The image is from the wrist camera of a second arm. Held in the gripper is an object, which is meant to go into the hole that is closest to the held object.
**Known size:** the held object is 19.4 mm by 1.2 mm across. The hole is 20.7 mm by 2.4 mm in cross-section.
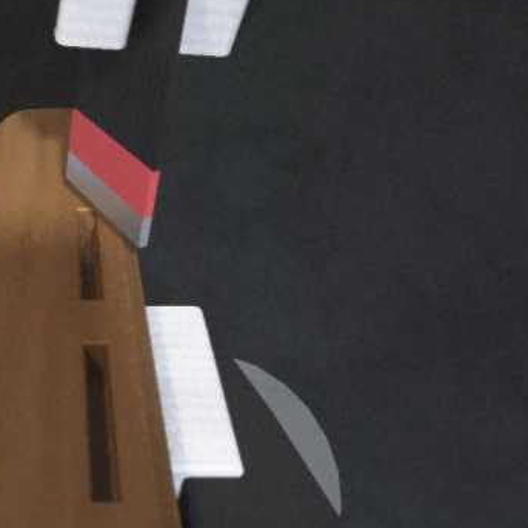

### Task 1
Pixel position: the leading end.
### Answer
(103, 209)
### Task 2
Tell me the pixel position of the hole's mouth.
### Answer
(89, 249)
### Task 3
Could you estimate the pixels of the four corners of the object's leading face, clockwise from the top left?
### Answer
(65, 177), (73, 176), (146, 246), (138, 247)
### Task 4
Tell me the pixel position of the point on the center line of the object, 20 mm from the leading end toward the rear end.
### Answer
(124, 58)
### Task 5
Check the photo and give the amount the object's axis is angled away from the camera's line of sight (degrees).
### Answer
62 degrees
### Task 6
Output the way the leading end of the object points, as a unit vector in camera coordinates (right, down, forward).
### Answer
[-0.10, 0.86, 0.49]
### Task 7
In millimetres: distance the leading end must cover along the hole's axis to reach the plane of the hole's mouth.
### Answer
2.5 mm
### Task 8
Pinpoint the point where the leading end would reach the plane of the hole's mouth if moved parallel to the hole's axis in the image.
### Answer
(102, 226)
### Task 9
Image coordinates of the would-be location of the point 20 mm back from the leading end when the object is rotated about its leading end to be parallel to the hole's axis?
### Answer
(108, 58)
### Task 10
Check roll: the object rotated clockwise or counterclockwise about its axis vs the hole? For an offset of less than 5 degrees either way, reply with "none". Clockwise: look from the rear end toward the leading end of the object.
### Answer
counterclockwise
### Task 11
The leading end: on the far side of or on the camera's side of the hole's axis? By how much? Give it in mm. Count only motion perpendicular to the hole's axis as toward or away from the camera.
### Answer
far side, 5.9 mm
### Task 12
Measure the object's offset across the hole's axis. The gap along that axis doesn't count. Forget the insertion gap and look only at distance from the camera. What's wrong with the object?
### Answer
Too far from the camera.
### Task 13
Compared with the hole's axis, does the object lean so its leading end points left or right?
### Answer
left
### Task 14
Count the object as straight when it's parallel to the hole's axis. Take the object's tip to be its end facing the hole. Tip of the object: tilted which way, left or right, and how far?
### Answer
5° to the left
